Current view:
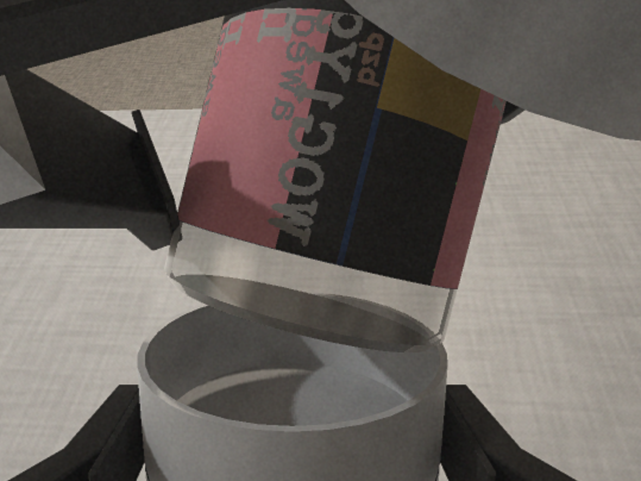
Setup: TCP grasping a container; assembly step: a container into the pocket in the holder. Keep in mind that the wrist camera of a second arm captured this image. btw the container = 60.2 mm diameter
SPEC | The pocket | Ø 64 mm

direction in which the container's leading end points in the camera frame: [-0.24, 0.97, 0.03]
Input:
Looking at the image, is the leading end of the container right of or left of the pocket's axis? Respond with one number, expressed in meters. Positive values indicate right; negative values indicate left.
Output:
0.0019
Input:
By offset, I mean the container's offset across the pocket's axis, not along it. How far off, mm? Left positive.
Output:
-1.9 mm
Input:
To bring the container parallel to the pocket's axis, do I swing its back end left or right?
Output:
left
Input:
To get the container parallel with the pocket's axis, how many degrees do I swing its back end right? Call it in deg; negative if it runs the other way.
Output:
-13.8
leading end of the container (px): (301, 307)
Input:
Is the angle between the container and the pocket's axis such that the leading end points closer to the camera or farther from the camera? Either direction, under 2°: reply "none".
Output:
closer
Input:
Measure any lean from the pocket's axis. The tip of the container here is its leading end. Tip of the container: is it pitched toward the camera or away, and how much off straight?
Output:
Toward, 12.2°
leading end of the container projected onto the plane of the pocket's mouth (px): (301, 346)
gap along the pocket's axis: 0.0090 m
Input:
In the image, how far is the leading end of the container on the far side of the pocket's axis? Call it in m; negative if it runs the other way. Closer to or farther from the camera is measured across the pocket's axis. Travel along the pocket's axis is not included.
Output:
-0.0020
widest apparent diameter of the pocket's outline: 293 px
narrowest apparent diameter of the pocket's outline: 132 px
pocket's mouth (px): (292, 342)
